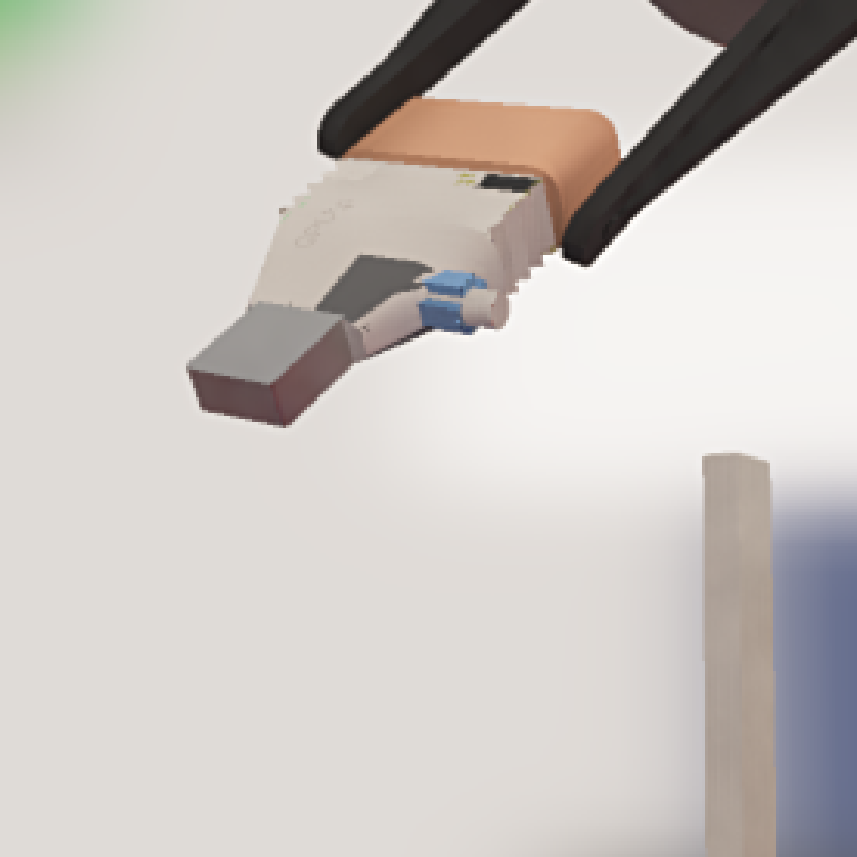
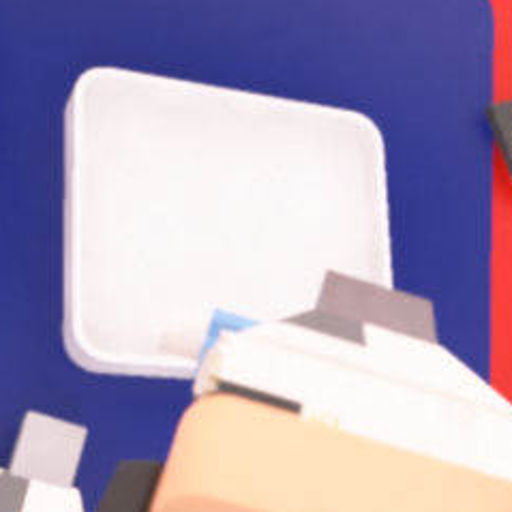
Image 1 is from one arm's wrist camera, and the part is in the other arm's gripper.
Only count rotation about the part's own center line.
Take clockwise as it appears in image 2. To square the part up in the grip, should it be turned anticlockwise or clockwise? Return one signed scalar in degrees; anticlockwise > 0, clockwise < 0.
+19

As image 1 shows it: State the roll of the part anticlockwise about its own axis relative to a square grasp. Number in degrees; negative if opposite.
+19

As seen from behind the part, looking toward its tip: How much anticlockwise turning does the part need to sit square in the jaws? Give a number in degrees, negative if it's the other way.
+19

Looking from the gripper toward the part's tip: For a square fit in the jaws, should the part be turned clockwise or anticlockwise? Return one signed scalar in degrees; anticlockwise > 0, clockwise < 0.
+19
